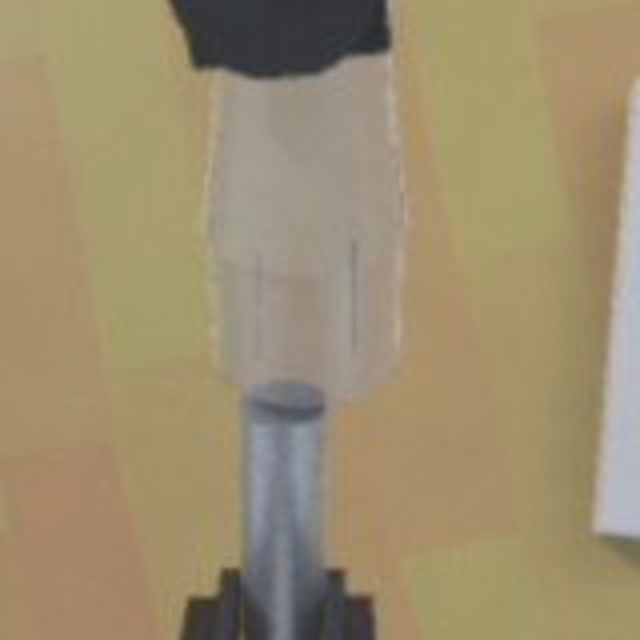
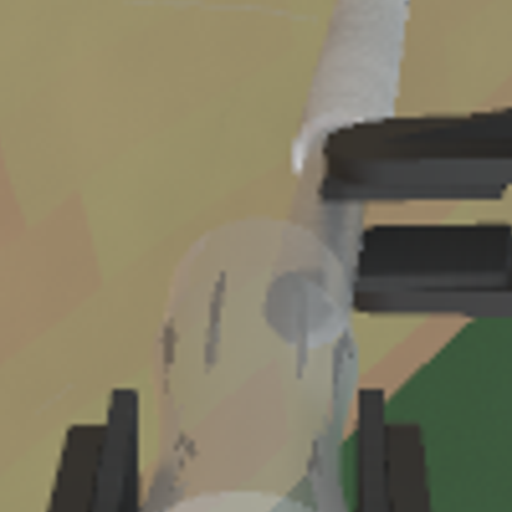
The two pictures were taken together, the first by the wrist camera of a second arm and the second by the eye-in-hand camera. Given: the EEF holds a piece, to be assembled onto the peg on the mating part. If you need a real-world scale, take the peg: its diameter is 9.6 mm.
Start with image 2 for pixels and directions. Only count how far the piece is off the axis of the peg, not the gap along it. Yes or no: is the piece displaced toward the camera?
Yes
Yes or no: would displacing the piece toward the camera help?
No
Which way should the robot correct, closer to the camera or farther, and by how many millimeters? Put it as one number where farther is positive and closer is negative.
+0.9 mm
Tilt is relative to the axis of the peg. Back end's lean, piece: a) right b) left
a
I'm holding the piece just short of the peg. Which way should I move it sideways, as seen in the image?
Right.
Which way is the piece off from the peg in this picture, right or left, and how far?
Left, 5.3 mm
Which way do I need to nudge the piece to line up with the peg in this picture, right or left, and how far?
Right, 5.3 mm
